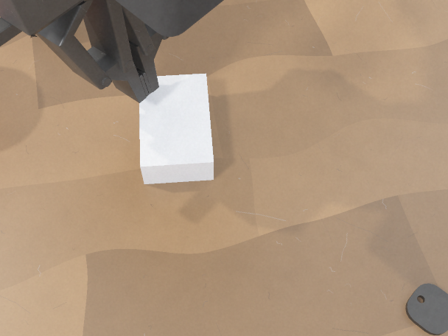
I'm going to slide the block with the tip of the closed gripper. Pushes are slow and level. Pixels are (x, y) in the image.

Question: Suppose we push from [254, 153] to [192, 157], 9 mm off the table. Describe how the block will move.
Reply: It slides, and turns clockwise by about 30° (seen from above).
